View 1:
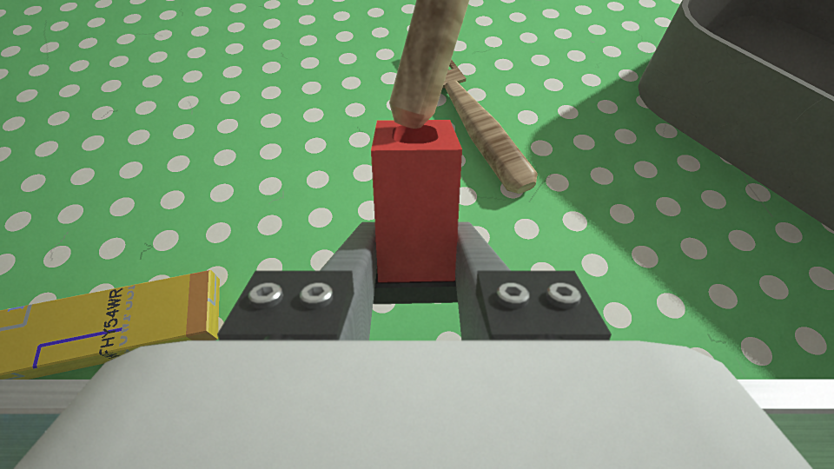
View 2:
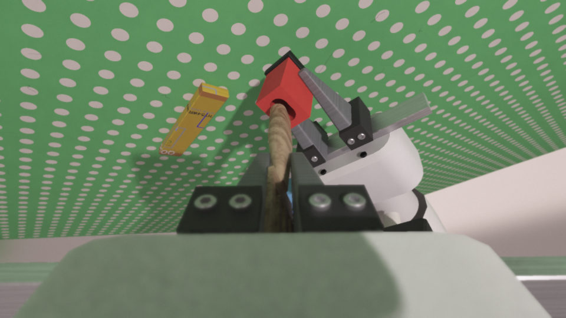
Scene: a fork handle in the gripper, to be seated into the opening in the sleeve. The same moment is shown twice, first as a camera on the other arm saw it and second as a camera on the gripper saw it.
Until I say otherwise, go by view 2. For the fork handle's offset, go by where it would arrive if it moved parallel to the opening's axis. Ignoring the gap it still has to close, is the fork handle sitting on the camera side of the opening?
No
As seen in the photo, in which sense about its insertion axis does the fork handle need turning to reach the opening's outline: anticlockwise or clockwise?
anticlockwise
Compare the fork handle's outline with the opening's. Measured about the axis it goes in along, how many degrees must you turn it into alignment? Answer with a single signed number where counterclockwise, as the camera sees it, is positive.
+20 degrees
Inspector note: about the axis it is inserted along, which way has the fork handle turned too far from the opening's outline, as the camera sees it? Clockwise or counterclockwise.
clockwise
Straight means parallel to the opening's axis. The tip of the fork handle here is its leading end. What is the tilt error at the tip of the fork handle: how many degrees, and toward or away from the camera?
17° away from the camera
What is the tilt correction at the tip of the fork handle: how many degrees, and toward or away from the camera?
17° toward the camera
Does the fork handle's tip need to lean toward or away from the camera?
It needs to lean toward the camera.
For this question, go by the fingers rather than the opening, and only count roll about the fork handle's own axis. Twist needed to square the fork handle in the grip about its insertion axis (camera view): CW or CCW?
CW
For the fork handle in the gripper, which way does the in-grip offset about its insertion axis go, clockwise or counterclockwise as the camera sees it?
counterclockwise
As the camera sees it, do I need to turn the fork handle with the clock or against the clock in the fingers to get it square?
with
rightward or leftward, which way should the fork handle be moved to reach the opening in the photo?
rightward
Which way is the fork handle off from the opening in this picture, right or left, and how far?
Left, 1.0 mm
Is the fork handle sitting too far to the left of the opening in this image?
Yes
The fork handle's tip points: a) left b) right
a
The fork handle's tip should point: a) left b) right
b
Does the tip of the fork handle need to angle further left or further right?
Further right
